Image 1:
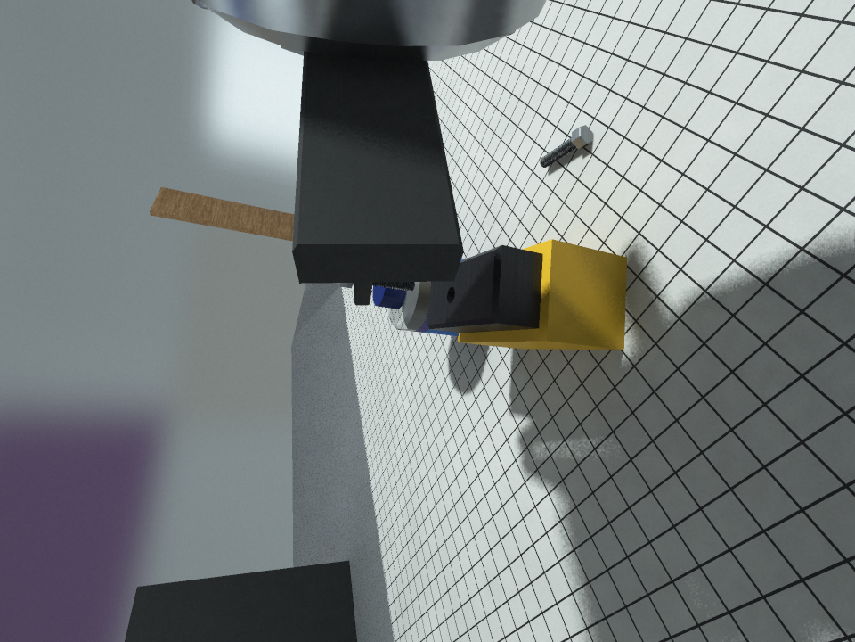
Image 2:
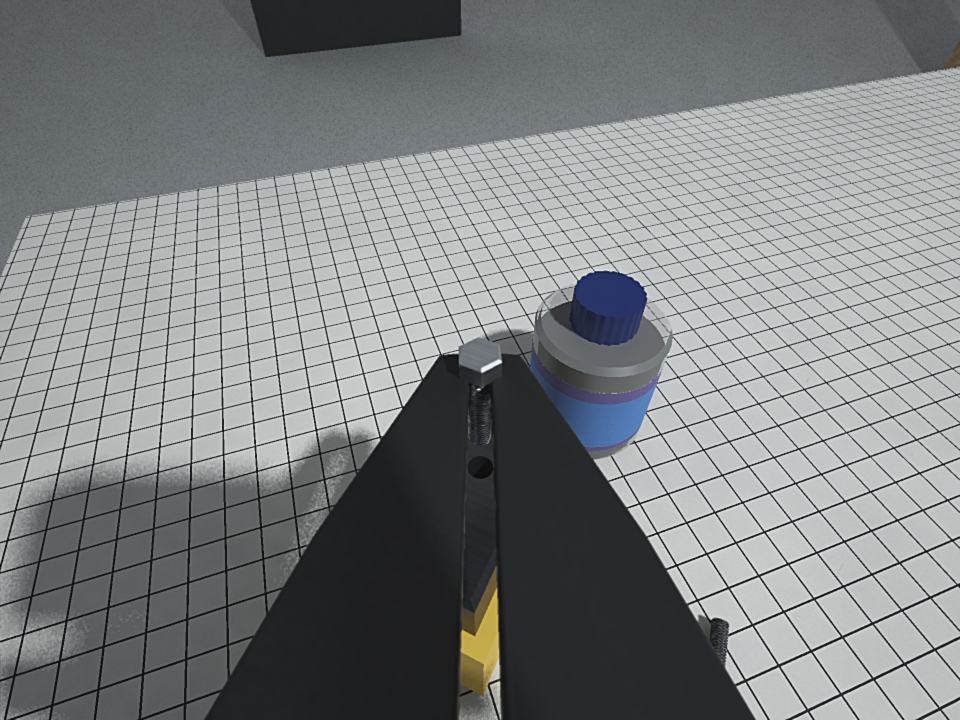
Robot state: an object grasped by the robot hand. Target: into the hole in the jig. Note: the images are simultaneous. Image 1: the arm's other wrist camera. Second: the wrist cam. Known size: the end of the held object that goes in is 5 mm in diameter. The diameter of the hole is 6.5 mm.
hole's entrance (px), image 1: (450, 295)
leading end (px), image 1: (412, 285)
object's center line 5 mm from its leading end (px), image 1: (400, 283)
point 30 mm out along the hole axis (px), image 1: (377, 283)
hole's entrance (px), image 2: (480, 467)
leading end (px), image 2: (479, 436)
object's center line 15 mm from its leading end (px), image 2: (479, 394)
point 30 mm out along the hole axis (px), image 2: (480, 391)
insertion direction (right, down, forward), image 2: [0.00, 0.68, 0.74]
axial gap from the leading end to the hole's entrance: 17 mm
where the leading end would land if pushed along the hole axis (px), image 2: (479, 477)
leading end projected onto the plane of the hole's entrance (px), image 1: (454, 291)
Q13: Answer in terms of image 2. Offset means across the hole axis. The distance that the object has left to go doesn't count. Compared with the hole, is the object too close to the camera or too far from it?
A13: Too close
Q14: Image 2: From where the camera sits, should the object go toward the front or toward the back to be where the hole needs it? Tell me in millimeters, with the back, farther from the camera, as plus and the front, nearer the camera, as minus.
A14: +3 mm
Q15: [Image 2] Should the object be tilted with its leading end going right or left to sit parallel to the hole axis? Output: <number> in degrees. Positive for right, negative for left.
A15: 0
